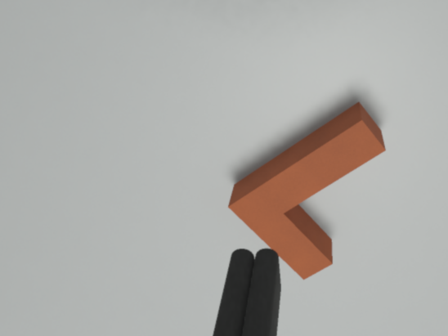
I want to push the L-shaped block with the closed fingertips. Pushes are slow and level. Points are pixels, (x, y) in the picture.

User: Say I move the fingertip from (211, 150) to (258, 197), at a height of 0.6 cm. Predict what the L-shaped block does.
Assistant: It slides, and turns counterclockwise by about 20° (seen from above).
